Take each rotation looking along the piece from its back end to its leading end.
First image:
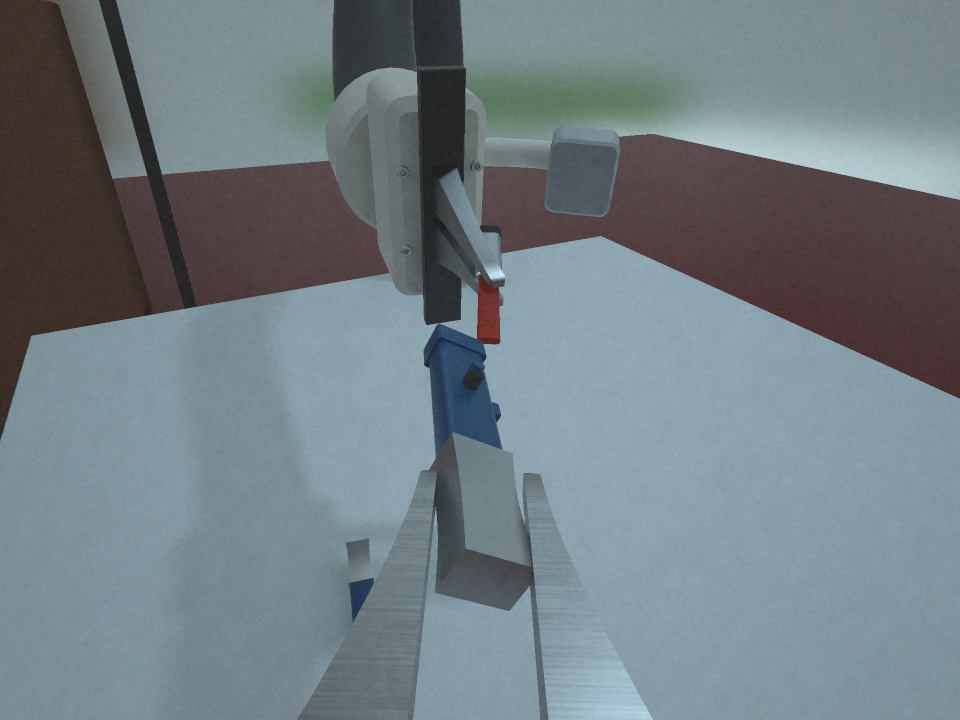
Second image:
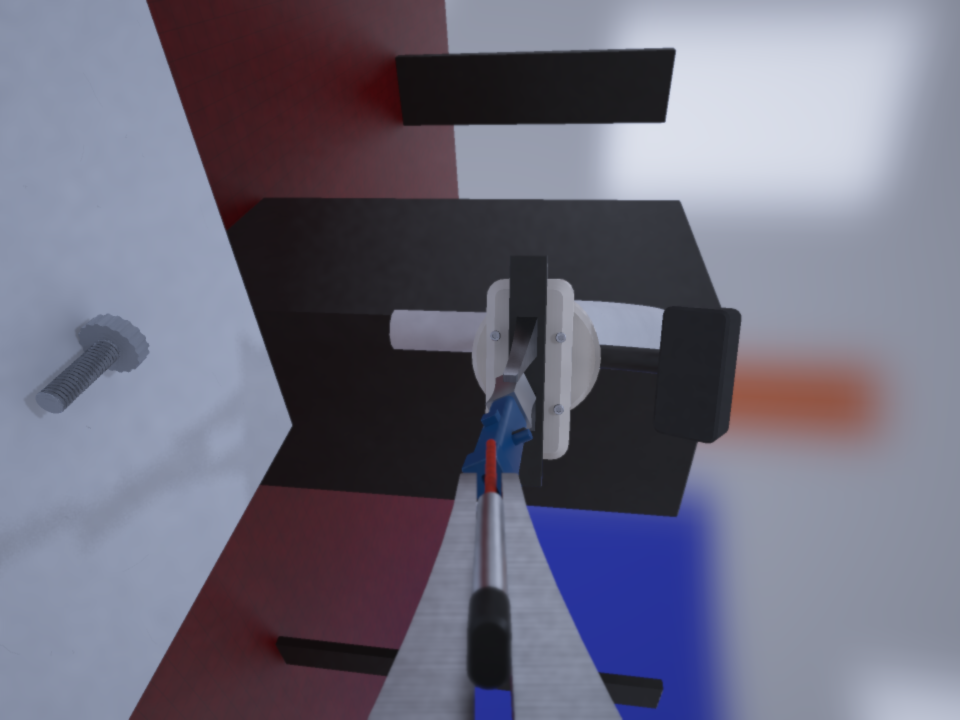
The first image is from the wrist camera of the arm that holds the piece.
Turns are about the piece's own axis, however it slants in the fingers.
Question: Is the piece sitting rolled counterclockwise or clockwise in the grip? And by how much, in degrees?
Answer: 26 degrees clockwise
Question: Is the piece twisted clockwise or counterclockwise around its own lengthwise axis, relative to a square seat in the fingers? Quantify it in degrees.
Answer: 26 degrees clockwise
